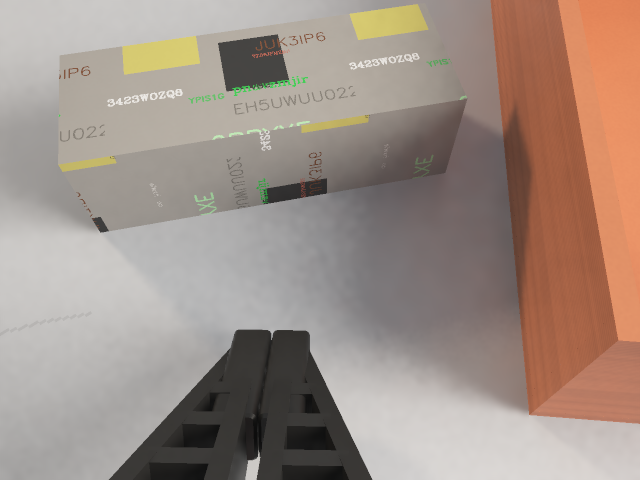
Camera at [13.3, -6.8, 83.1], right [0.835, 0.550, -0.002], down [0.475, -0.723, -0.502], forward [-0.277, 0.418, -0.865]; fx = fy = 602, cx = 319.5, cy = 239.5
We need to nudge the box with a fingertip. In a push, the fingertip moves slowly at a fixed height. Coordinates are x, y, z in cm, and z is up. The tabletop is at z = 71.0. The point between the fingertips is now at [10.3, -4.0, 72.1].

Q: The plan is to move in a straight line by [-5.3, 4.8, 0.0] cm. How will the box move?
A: It slides, and turns clockwise by about 40° (seen from above).
